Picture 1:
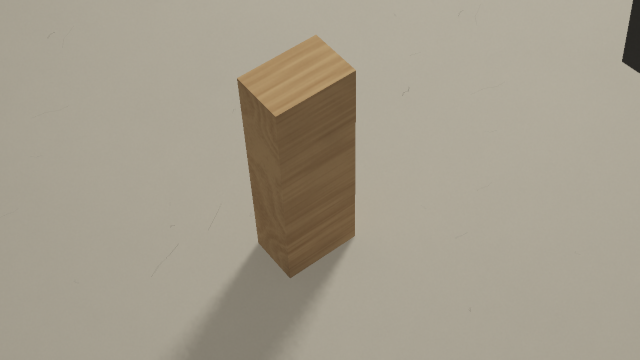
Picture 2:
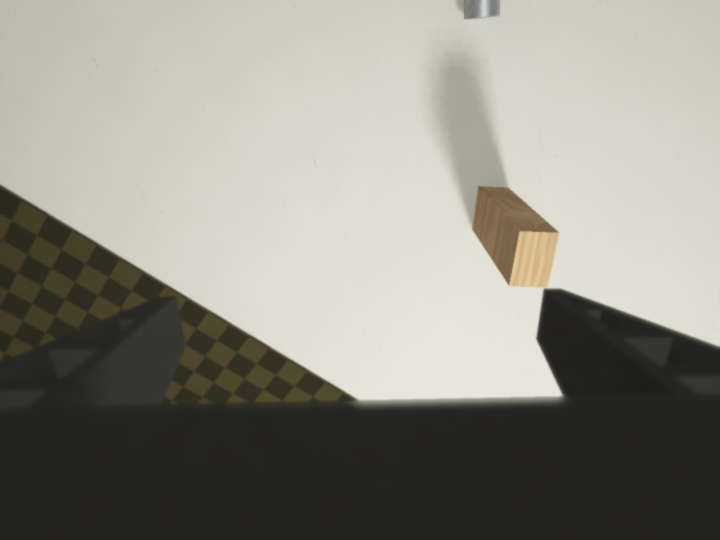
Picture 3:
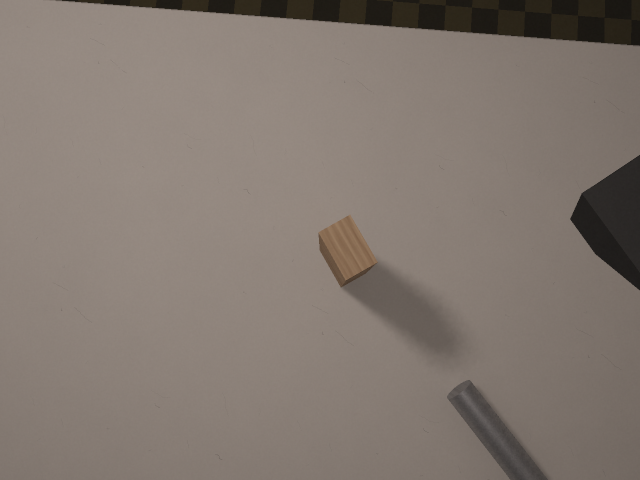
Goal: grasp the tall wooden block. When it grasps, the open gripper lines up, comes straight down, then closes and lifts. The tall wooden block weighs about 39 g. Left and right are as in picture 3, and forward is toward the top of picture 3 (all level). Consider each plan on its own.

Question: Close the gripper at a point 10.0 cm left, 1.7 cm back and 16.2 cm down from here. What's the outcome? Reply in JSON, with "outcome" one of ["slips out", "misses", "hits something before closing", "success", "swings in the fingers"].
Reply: {"outcome": "success"}

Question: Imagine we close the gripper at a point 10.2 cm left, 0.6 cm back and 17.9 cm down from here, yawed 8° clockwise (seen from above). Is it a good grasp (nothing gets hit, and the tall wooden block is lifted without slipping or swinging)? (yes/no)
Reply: yes

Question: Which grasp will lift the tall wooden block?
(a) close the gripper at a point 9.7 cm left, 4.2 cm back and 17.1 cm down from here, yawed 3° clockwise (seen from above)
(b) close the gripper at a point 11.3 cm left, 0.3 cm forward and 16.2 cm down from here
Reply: (b)

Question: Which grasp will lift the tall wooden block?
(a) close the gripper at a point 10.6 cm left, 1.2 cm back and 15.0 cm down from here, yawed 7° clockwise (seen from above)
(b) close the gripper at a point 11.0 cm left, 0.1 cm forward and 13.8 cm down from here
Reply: (a)

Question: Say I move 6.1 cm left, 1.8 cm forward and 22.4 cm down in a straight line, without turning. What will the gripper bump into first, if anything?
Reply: The tall wooden block
